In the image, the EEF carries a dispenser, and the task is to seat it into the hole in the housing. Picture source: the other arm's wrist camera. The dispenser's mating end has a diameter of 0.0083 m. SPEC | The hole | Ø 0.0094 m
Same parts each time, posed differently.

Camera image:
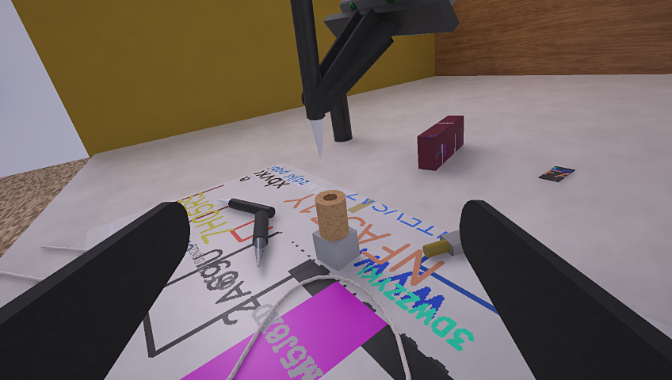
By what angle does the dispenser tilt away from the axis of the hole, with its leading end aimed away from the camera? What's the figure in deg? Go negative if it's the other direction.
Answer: 0
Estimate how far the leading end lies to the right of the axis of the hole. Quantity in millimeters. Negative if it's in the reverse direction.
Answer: -2.5
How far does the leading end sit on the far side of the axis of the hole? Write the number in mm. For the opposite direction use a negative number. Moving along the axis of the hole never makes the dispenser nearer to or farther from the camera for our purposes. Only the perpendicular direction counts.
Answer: -1.1
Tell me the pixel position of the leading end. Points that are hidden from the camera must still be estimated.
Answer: (321, 158)

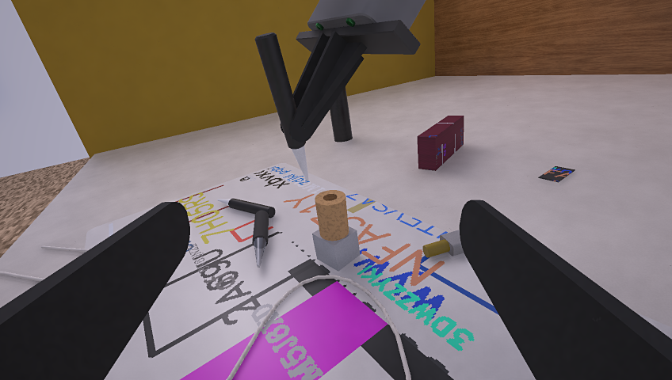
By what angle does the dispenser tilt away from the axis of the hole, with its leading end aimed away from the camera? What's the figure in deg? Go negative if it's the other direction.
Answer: 6
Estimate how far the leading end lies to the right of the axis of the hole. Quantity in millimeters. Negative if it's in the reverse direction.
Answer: -13.0
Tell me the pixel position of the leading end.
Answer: (307, 180)
